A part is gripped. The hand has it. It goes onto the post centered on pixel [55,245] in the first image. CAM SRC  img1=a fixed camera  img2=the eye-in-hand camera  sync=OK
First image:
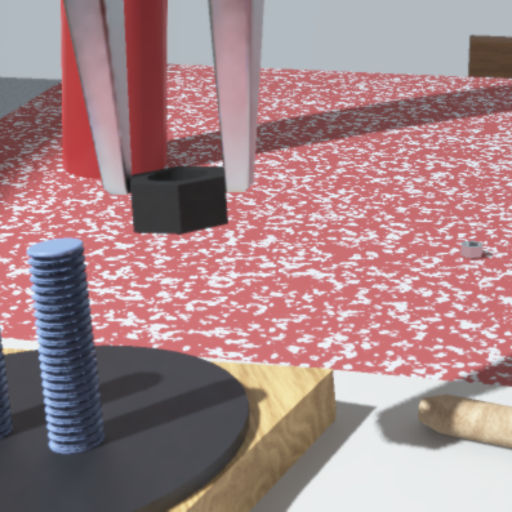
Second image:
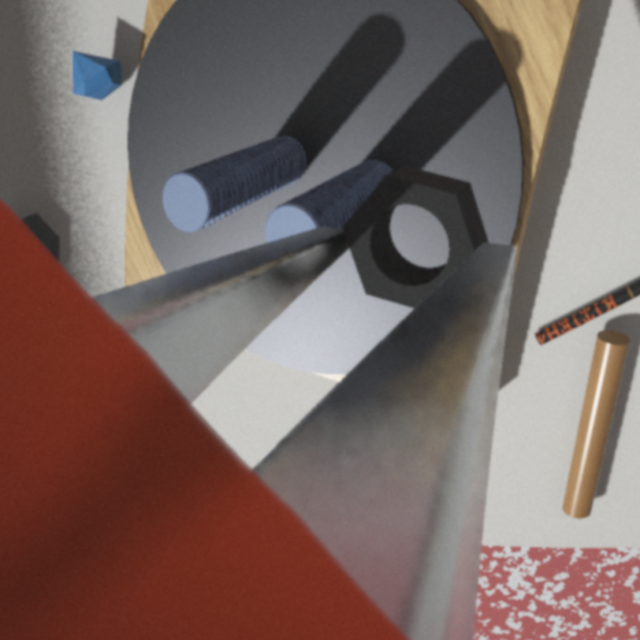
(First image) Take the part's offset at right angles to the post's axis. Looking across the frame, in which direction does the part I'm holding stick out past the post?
To the right.
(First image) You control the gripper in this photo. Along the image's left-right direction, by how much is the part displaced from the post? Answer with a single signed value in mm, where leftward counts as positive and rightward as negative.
-34.8 mm
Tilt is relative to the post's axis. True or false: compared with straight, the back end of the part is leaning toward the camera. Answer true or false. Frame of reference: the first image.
false
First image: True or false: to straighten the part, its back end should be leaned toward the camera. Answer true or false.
true
